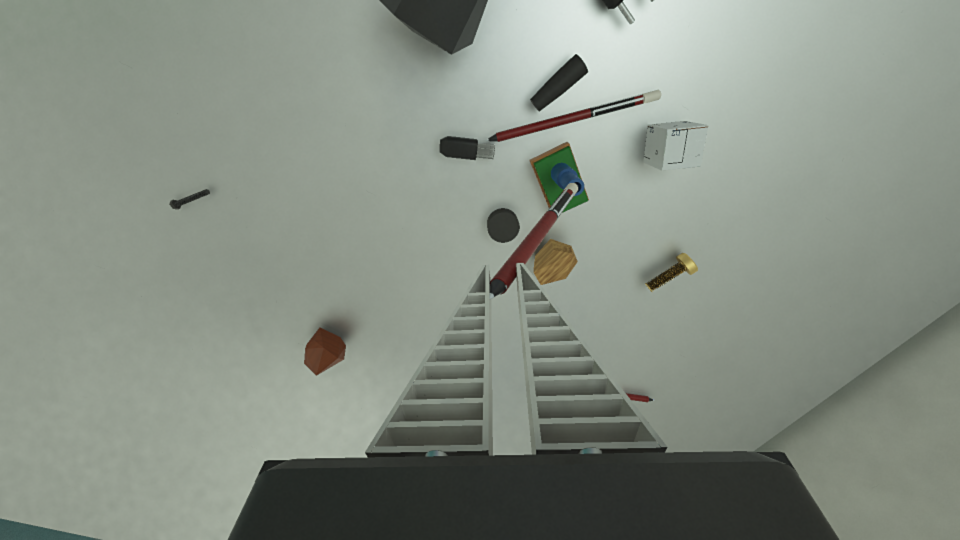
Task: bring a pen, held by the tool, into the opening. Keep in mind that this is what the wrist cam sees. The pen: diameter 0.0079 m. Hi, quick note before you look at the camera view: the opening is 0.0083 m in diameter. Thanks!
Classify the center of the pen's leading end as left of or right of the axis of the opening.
Left
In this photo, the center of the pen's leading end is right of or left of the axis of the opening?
Left
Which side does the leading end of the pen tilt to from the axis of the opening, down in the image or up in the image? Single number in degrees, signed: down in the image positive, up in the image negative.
-3
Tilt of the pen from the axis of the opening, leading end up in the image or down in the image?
Up
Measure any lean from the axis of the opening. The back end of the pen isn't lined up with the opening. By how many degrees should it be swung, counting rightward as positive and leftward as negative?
+27°
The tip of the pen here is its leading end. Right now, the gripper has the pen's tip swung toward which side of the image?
Right
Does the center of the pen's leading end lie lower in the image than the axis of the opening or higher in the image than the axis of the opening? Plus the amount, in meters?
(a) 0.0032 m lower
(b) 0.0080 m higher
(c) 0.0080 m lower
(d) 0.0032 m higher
d
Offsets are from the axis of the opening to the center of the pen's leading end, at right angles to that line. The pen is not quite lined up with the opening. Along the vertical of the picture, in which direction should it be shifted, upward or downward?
Downward
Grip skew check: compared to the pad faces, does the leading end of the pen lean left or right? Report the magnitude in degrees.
Right, 23°
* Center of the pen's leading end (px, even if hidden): x=572, y=187
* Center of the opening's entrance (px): x=576, y=187
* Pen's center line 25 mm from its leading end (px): x=564, y=199
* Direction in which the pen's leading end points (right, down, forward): [0.42, -0.47, 0.77]
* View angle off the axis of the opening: 22°
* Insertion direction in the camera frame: [-0.04, -0.46, 0.89]
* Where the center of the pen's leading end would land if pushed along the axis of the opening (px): x=568, y=183
